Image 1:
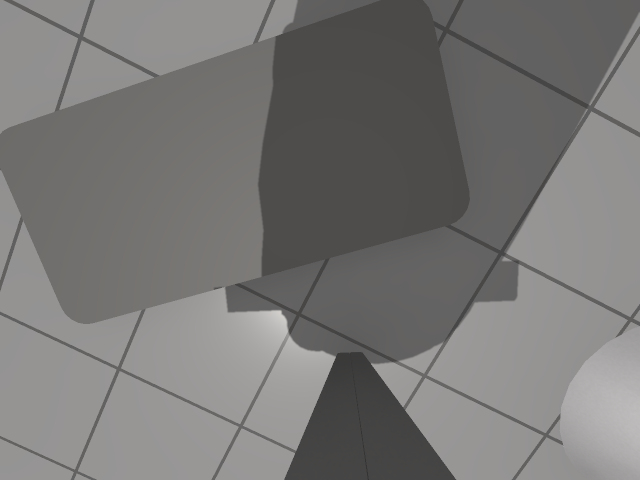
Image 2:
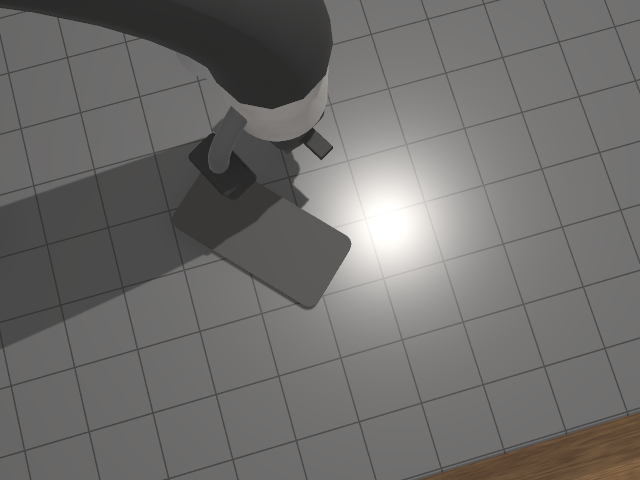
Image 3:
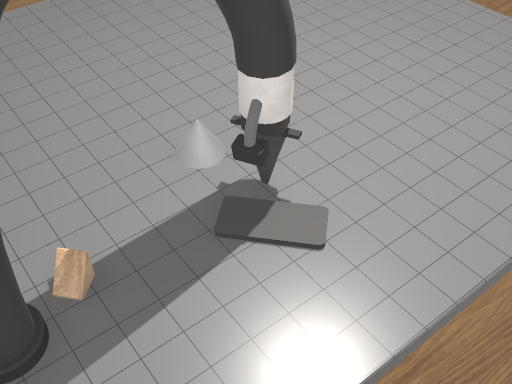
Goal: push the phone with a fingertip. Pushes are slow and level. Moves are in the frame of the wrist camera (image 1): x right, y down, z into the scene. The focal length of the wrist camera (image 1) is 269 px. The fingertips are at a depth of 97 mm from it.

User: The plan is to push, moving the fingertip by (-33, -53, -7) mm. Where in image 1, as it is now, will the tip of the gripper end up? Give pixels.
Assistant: (254, 209)

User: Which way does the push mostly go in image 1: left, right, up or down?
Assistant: up

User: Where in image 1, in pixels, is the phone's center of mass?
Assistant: (233, 177)

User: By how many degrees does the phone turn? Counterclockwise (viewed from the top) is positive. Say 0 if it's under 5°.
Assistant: 0

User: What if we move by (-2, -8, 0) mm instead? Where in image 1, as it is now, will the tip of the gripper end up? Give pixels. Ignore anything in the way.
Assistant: (344, 336)
